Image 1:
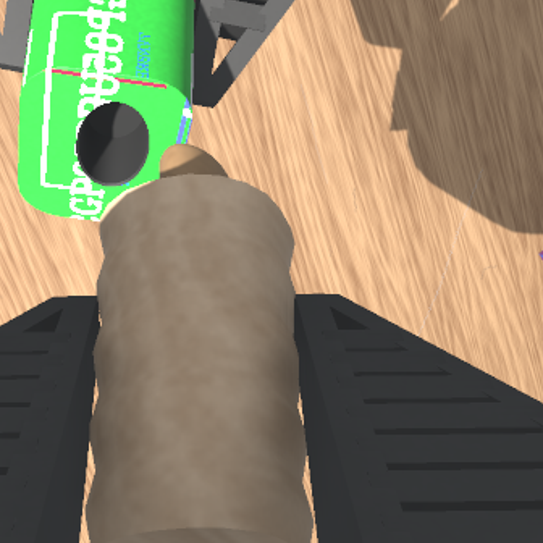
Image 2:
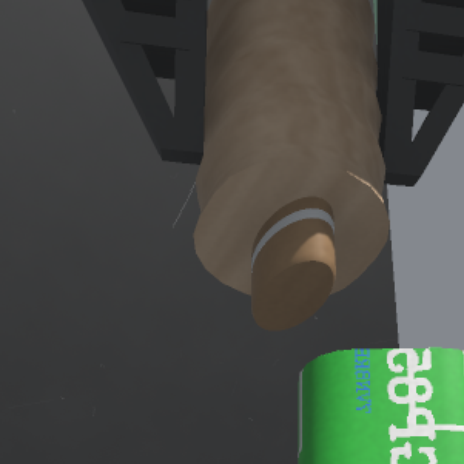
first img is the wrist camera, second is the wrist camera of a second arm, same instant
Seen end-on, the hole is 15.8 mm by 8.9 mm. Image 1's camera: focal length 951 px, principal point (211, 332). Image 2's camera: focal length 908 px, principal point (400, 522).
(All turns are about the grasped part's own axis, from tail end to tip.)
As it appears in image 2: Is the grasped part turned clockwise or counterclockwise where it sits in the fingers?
clockwise

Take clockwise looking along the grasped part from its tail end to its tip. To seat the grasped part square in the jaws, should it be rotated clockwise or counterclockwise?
clockwise
